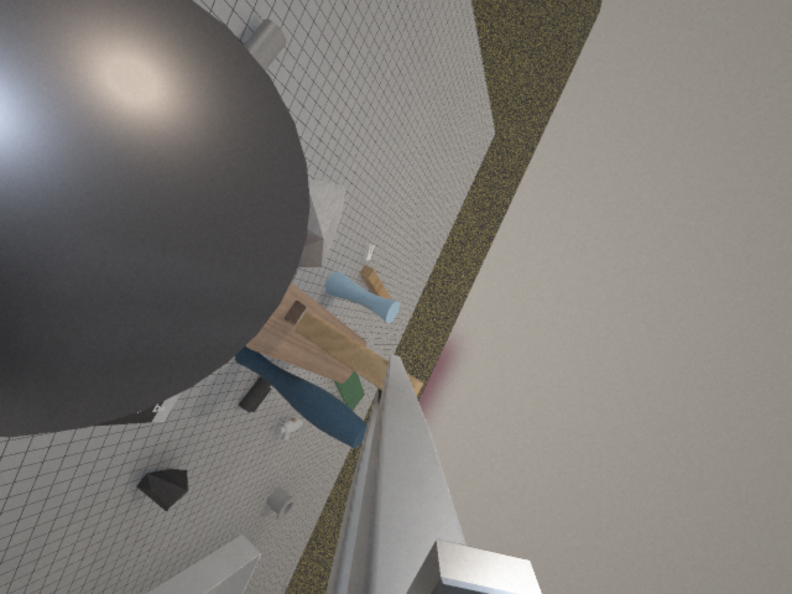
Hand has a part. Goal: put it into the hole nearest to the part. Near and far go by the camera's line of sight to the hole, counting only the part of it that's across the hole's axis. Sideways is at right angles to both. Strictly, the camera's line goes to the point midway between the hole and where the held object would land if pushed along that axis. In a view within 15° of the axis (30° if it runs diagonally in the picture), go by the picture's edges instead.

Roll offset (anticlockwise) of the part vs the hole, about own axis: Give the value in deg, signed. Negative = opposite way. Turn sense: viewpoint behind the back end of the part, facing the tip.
8

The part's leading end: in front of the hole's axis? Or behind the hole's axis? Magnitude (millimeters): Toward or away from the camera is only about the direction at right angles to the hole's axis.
in front, 0.6 mm

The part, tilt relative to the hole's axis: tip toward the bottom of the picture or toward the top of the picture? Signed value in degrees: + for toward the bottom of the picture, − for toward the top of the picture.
-3

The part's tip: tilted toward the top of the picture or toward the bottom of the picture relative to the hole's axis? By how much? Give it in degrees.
up, 3 degrees

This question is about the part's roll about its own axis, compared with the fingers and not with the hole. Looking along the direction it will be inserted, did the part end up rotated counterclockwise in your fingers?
No

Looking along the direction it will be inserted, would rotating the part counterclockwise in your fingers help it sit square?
Yes
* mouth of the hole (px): [295, 312]
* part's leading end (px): [306, 322]
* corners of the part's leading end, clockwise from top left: [305, 310], [317, 315], [306, 334], [293, 330]
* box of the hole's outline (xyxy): [283, 299, 307, 325]
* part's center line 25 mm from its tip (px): [337, 343]
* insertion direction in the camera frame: [-0.83, -0.39, 0.40]
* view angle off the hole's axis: 53 degrees
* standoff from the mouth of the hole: 10.7 mm
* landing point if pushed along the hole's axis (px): [293, 315]
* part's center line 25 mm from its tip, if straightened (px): [337, 341]
